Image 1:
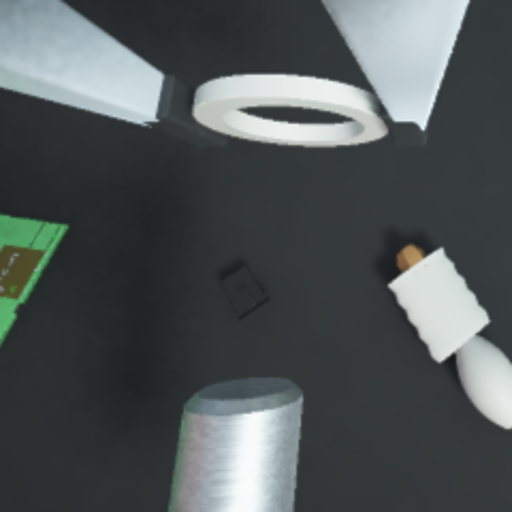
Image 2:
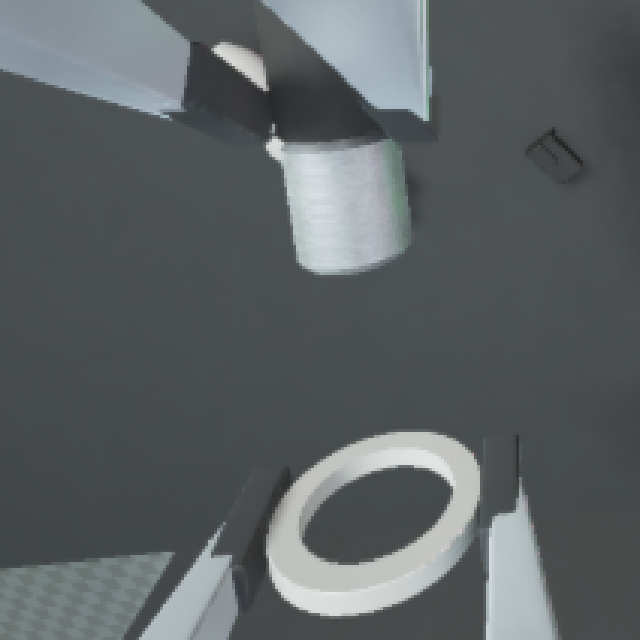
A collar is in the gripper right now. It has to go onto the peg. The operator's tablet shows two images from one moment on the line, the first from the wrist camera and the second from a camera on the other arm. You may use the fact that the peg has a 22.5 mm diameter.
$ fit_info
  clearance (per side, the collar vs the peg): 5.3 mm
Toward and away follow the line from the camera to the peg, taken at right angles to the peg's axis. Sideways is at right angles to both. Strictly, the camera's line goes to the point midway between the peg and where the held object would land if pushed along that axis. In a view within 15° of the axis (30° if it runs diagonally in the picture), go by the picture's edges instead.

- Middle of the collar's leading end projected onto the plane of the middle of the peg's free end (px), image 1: (269, 385)
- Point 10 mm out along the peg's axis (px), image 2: (364, 301)
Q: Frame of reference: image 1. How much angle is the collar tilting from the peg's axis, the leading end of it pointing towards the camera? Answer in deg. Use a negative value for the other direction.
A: 0
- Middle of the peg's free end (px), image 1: (247, 387)
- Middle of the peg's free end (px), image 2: (357, 255)
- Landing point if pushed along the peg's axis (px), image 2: (341, 253)
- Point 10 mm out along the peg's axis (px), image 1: (253, 335)
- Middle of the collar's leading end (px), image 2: (378, 499)
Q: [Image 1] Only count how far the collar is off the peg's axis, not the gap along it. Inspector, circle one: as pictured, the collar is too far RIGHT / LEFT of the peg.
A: Right
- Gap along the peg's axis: 57 mm
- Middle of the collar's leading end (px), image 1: (297, 125)
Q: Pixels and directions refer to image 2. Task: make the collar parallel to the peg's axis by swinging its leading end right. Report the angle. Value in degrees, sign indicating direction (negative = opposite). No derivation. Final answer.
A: 0
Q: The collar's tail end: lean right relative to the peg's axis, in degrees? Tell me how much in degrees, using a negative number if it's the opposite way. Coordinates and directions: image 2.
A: 0
